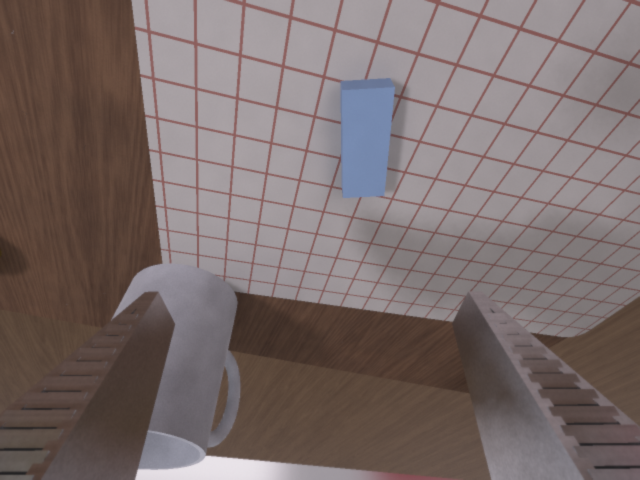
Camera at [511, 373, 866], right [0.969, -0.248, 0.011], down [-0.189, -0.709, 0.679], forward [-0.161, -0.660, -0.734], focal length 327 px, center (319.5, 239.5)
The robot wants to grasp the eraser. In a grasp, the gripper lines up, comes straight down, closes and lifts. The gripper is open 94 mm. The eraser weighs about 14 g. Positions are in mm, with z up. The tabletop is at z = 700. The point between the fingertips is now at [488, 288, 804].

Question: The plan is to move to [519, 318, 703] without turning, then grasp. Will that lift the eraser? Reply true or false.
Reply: true

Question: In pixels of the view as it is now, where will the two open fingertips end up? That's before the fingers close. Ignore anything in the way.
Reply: [262, 84] and [460, 85]
